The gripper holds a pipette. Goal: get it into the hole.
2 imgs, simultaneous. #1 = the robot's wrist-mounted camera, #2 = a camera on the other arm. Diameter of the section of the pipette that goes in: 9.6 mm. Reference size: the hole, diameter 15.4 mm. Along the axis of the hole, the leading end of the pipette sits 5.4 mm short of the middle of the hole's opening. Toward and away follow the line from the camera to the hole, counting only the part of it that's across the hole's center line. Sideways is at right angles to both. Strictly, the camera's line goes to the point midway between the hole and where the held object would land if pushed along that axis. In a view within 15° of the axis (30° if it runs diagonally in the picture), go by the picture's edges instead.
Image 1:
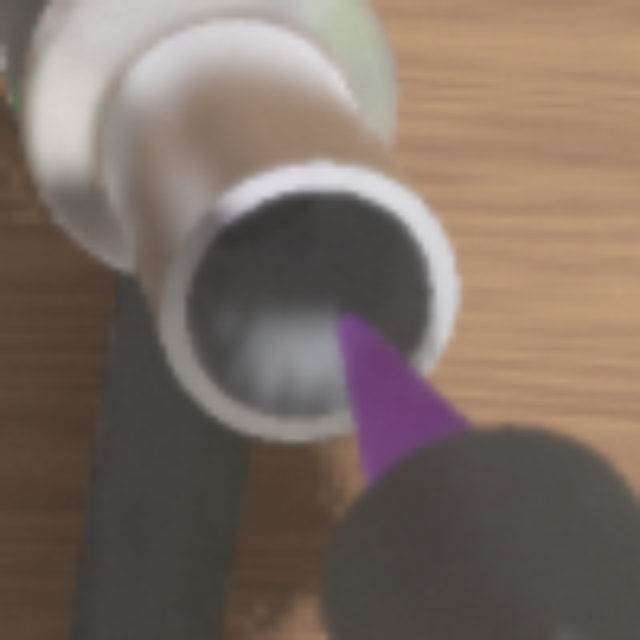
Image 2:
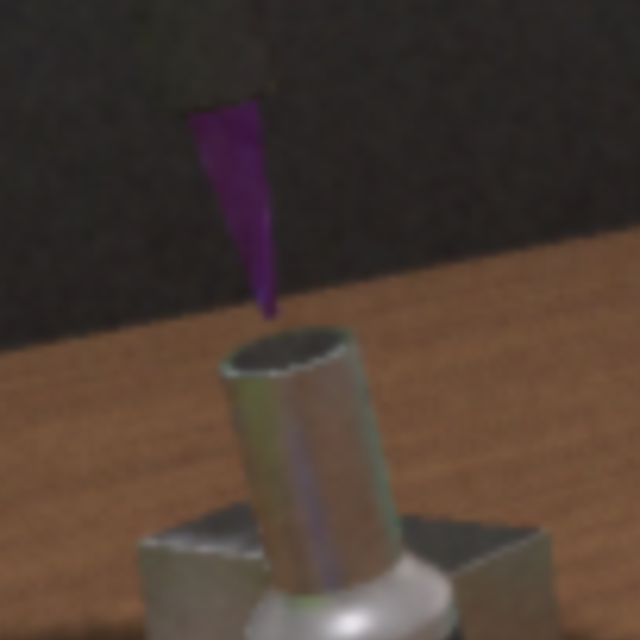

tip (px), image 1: (351, 330)
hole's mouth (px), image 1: (310, 305)
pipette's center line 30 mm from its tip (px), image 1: (482, 569)
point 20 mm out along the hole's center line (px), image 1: (382, 447)
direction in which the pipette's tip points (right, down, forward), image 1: [-0.29, -0.58, 0.76]
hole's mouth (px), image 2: (287, 350)
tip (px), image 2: (271, 316)
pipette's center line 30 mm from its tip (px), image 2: (218, 96)
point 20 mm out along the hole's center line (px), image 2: (253, 206)
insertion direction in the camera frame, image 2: [0.19, 0.95, 0.25]
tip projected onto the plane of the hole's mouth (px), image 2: (280, 355)
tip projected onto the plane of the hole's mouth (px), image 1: (333, 295)

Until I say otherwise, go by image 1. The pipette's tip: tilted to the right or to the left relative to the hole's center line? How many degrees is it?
0°
